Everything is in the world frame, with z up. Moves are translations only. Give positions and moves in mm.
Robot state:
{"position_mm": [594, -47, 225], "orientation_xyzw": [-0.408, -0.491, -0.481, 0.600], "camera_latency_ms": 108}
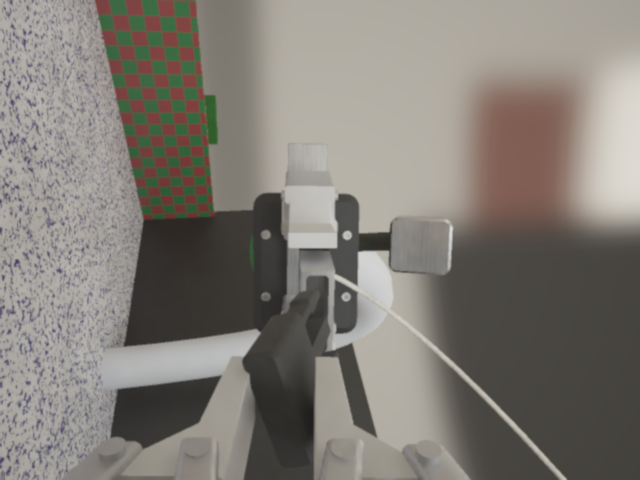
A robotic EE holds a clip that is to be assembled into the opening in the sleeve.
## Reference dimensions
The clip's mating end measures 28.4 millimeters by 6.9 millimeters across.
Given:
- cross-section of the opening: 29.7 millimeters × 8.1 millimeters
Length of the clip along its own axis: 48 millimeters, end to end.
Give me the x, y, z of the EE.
[594, -47, 225]
